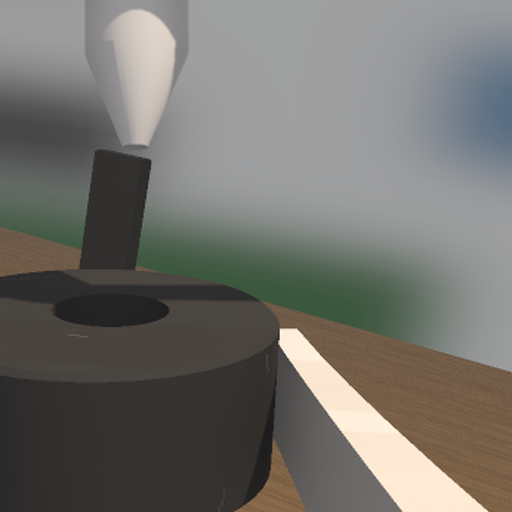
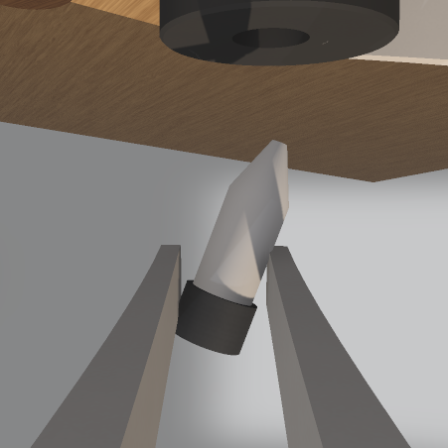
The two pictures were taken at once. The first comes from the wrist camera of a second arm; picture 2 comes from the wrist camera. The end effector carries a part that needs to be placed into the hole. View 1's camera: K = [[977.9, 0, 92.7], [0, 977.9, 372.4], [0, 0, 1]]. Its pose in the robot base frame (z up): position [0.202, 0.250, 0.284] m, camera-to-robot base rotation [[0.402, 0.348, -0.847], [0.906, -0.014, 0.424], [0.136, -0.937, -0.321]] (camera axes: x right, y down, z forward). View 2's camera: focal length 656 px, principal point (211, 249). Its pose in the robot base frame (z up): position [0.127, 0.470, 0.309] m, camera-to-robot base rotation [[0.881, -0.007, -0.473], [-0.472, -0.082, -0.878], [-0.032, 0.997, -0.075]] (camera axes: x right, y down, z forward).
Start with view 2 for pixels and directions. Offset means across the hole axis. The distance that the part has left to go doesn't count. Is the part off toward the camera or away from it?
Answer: toward

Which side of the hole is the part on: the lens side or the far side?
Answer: the lens side

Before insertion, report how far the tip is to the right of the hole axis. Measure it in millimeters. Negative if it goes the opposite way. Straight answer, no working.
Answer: 2.5
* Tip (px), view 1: (135, 147)
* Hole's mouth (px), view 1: (110, 309)
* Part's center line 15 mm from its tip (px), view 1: (136, 50)
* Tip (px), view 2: (279, 142)
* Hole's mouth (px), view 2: (270, 38)
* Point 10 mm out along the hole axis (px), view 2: (270, 78)
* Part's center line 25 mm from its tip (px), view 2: (244, 235)
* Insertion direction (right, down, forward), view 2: [0.00, -1.00, -0.06]
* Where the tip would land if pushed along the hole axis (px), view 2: (280, 34)
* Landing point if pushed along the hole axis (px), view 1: (133, 313)

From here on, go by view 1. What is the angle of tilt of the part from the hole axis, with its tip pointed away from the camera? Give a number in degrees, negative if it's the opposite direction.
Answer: -20.4

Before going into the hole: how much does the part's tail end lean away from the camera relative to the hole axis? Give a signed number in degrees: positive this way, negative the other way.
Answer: 20.4

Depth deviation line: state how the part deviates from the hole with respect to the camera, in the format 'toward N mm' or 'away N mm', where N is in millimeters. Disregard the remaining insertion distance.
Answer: toward 2.3 mm
